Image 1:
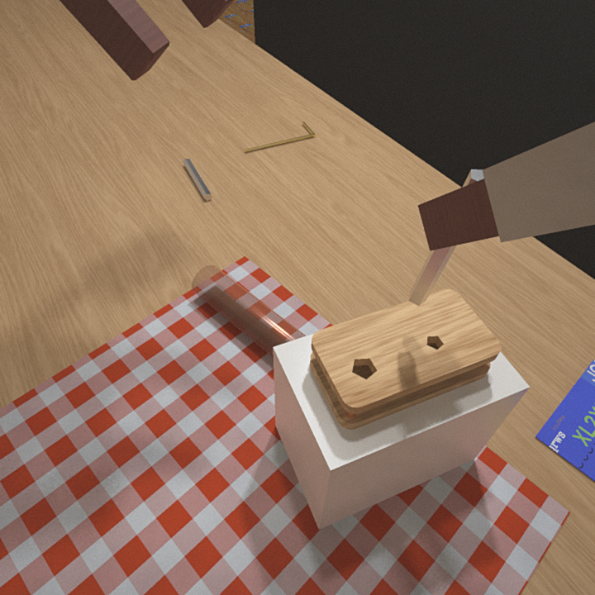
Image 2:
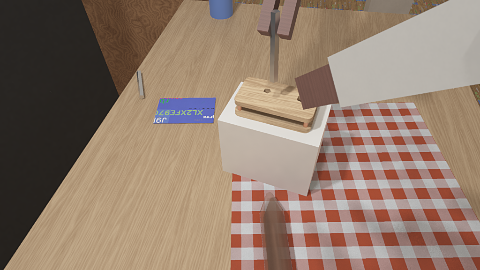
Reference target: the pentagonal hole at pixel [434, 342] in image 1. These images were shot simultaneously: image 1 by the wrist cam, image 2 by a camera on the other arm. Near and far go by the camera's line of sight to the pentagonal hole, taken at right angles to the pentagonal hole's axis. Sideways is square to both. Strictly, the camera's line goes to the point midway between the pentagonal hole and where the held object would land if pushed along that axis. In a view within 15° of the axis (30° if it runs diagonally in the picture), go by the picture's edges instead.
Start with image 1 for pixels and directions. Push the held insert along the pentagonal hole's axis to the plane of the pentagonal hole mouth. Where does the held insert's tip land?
(406, 331)

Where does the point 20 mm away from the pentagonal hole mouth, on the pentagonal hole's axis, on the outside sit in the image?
(445, 315)

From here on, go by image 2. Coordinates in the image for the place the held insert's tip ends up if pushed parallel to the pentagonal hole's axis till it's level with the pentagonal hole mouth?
(272, 99)

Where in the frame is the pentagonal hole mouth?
(267, 90)

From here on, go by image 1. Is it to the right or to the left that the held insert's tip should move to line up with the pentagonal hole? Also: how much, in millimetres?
right, 13.8 mm

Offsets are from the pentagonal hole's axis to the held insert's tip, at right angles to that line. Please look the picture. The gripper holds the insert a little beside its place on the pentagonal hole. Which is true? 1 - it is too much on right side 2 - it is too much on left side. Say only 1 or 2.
2

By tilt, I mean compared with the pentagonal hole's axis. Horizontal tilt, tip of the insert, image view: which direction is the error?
Left

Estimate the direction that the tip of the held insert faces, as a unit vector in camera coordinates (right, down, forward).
[-0.12, 0.60, 0.79]

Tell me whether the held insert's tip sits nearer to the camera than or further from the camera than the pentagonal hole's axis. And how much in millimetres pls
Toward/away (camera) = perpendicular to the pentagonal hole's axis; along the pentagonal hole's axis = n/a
further, 0.5 mm

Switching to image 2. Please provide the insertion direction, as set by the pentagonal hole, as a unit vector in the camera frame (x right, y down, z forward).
[0.02, 0.68, 0.74]

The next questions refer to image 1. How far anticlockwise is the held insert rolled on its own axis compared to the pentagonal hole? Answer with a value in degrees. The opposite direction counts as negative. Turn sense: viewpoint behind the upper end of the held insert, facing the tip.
0

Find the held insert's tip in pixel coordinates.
(416, 298)

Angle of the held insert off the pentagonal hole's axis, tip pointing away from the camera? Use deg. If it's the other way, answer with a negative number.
1

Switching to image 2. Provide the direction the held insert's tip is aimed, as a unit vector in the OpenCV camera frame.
[0.05, 0.75, 0.65]

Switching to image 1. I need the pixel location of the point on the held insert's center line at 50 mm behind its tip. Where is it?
(461, 213)

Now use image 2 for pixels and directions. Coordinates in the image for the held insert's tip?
(273, 80)

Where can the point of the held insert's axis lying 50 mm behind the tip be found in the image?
(274, 30)

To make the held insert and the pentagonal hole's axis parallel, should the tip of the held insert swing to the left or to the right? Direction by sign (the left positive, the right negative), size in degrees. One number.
2
